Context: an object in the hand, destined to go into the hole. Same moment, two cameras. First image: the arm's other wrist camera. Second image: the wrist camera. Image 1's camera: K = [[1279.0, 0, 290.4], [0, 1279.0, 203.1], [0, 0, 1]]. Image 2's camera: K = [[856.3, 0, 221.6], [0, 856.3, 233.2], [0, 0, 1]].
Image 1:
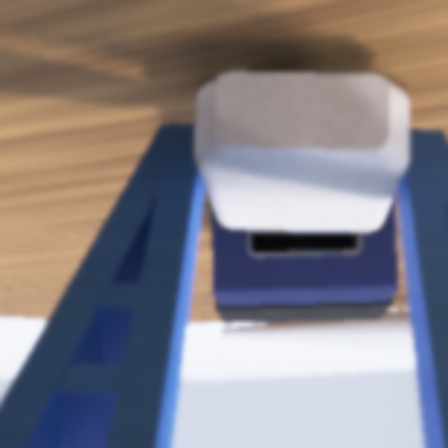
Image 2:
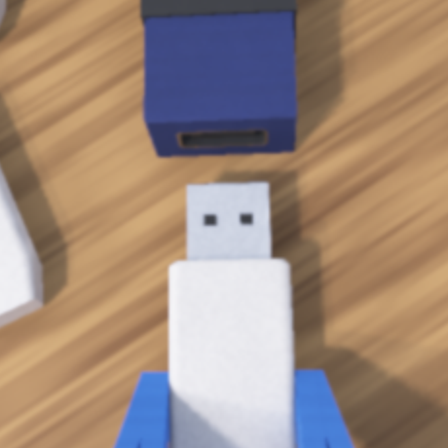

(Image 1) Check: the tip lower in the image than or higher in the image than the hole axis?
Higher
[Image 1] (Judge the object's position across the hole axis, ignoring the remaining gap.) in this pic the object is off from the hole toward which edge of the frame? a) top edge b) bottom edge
a
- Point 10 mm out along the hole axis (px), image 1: (305, 217)
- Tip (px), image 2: (227, 187)
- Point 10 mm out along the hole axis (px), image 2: (223, 201)
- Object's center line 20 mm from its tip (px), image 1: (300, 178)
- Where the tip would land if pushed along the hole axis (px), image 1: (299, 222)
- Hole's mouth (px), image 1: (304, 230)
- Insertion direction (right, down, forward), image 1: [0.00, 0.16, 0.99]
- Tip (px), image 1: (300, 212)
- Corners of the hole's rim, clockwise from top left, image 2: (179, 133), (264, 130), (265, 143), (182, 146)
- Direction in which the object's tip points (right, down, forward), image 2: [-0.02, -0.96, 0.27]
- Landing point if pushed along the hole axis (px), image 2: (226, 140)
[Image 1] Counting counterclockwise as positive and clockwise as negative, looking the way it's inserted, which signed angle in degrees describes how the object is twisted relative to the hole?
-3°
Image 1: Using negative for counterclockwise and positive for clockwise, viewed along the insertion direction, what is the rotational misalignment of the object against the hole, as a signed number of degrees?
+3°
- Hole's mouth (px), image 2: (222, 138)
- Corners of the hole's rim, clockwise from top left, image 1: (249, 209), (357, 207), (358, 250), (250, 253)
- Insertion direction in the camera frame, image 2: [-0.01, -0.96, 0.28]
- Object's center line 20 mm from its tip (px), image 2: (230, 320)
